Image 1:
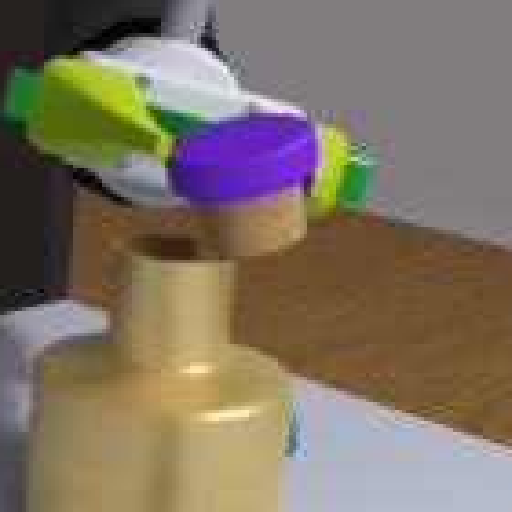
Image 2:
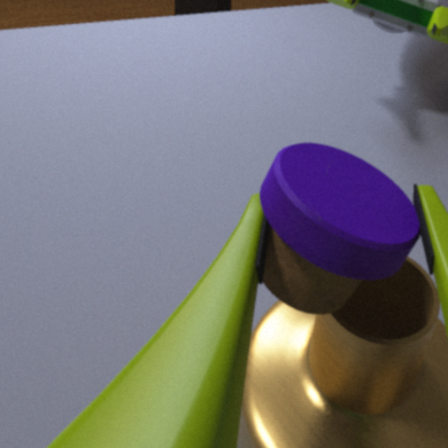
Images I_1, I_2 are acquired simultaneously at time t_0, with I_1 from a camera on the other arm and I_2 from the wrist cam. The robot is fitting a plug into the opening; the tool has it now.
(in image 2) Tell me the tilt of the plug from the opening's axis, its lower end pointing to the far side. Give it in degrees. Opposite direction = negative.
-9
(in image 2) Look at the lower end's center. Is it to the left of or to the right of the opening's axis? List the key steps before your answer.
Lower end at x=303, y=271, opening at x=380, y=289
Gap along the axis ≈ 4.2 mm
Pushed straight in, it lands at x=301, y=284
Its miss has a component of 79.0 px left
Scale that way ≈ 3.94 px/mm
Offset = 79.0 / 3.94 = 20.1 mm
So: left
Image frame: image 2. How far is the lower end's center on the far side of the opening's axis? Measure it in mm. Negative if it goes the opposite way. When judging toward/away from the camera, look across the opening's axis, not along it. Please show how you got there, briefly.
Image 2: lower end at x=303, y=271, opening at x=380, y=289
Image 1: lower end at x=256, y=235, opening at x=175, y=247
Let g be the gap along the axis, d the offset away from image 2's camera, and s the offset to the right in image 2
s ≈ -20.0 mm
In image 2 it looks -1.6 mm out along the axis: 0.68 g + 0.73 d + 0.08 s = -1.6
In image 1 it looks 5.0 mm out along the axis: 0.97 g - 0.23 d = 5.0
Solving: g = 4.2 mm, d = -3.9 mm
So: -3.9
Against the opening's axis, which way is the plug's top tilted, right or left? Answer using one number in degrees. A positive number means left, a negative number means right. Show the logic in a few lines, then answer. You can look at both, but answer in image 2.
Lower end at x=303, y=271
20 mm back along its center line: x=339, y=209
If it were straight, that would be at x=313, y=208
The difference has a component of 24.5 px right
At about 4.29 px/mm, that's 24.5 / 4.29 = 5.7 mm
Its top leans asin(5.7 / 20) = 17° that way, so its lower end points left
So: -17
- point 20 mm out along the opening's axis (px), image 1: x=183, y=168
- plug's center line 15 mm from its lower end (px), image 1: x=246, y=180
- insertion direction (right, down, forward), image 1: [-0.12, 0.94, 0.33]
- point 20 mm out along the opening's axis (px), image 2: x=396, y=230
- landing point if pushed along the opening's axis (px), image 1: x=254, y=251
